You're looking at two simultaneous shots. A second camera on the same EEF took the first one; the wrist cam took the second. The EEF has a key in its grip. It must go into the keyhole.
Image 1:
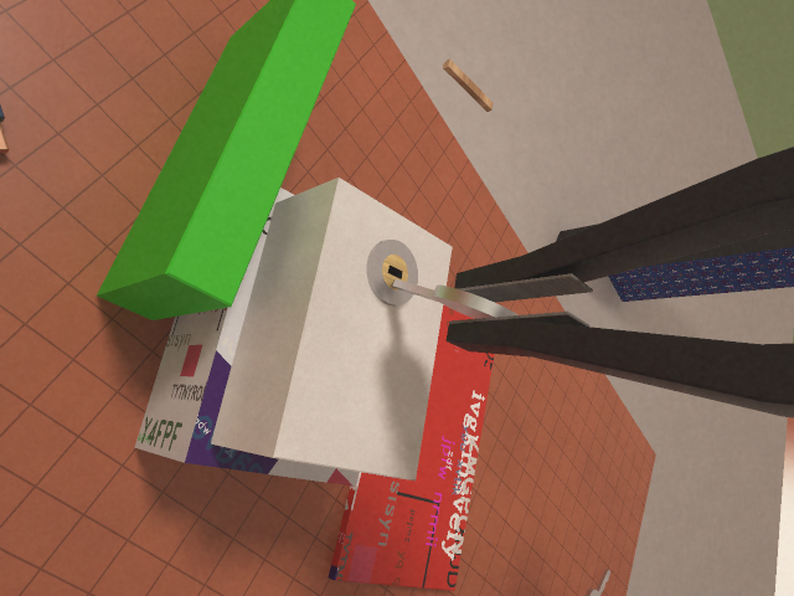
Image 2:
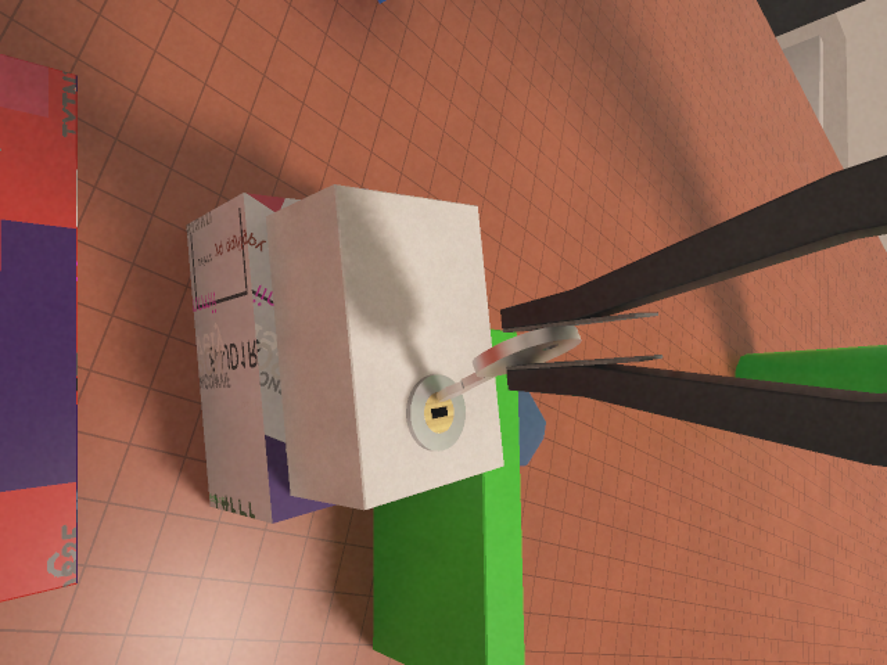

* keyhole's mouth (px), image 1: (395,272)
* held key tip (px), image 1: (394,283)
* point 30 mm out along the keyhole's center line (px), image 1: (465,259)
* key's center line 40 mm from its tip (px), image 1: (487,311)
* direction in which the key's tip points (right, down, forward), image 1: [-0.65, -0.22, 0.73]
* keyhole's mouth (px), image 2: (439,412)
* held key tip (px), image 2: (439,398)
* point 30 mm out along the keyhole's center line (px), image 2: (519,412)
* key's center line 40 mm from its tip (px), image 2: (534,347)
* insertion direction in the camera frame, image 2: [-0.70, 0.09, 0.71]
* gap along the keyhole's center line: 0.6 mm
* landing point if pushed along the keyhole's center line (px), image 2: (438,398)
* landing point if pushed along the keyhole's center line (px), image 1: (393,283)

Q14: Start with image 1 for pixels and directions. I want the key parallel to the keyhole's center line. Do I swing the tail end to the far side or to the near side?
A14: far side

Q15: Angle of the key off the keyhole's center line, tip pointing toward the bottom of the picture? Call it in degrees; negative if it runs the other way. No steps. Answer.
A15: -17

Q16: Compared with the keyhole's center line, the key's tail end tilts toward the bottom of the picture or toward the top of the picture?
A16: down

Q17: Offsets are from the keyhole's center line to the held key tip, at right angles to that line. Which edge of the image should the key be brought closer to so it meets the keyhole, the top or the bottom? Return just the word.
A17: top

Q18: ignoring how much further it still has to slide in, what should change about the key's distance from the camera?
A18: make it farther

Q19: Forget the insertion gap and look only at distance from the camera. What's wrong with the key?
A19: Too close to the camera.

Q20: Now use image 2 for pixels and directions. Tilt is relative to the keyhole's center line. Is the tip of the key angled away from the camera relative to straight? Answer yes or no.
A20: yes

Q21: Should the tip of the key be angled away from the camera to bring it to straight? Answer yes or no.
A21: no
